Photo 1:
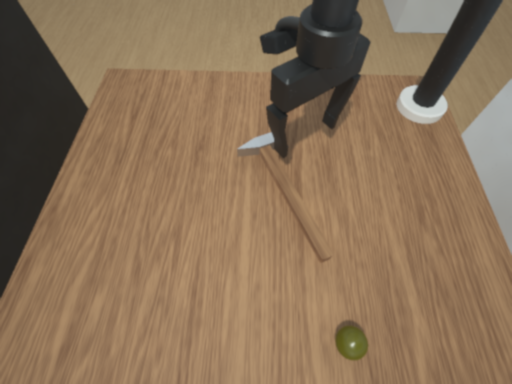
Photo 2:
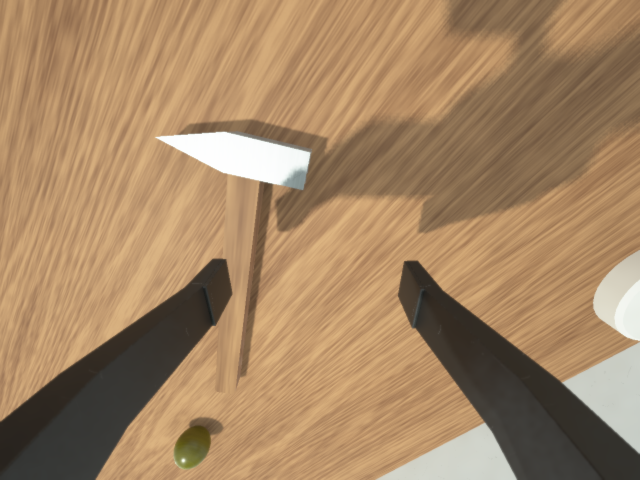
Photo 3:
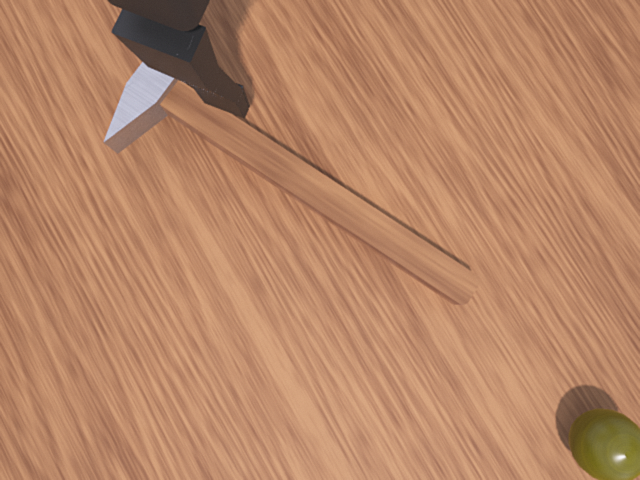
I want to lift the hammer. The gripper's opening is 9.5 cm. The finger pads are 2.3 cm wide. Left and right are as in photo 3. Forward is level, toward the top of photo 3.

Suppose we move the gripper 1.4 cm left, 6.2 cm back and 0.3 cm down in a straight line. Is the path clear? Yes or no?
Yes
